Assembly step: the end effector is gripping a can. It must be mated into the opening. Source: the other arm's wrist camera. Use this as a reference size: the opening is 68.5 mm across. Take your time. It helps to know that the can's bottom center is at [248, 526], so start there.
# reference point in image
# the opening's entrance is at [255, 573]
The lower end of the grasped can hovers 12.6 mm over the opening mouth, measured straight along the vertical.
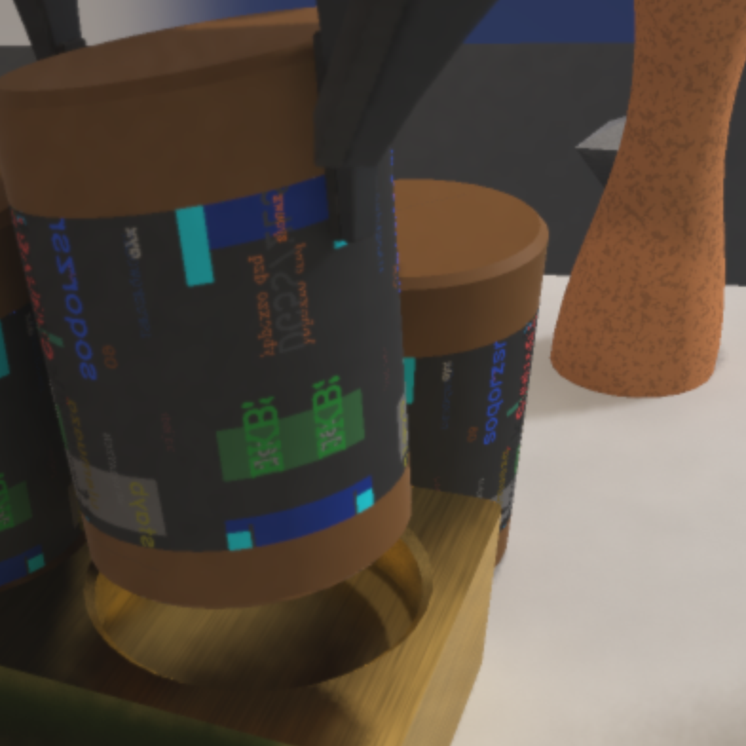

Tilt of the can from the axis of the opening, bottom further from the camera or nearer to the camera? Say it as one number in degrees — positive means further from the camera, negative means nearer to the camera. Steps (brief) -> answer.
If it were straight, the can would be seen about 55° from end-on
It's seen about 62° from end-on
Its back end leans 62 - 55 = 7° further from the camera, so its bottom points nearer to the camera
So: -7
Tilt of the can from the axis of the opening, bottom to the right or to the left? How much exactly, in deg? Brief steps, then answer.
Bottom at [248, 526]
50 mm back along its center line: [212, 282]
If it were straight, that would be at [238, 290]
The difference has a component of 25.9 px to the left
At about 5.68 px/mm, that's 25.9 / 5.68 = 4.6 mm
Its back end leans asin(4.6 / 50) = 5° that way, so its bottom points to the right
So: 5° right
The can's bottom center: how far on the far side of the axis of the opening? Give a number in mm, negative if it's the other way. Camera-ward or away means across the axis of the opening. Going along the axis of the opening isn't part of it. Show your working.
Bottom at [248, 526], opening at [255, 573]
Gap along the axis ≈ 12.6 mm
Pushed straight in, it lands at [250, 576]
Its miss has a component of 2.5 px nearer to the camera
Scale that way ≈ 2.89 px/mm
Offset = 2.5 / 2.89 = 0.9 mm
So: -0.9
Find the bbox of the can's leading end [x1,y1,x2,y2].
[101, 458, 400, 608]
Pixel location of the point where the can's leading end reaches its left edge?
[101, 544]
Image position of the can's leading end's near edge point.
[249, 607]
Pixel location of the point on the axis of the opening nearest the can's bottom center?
[253, 523]
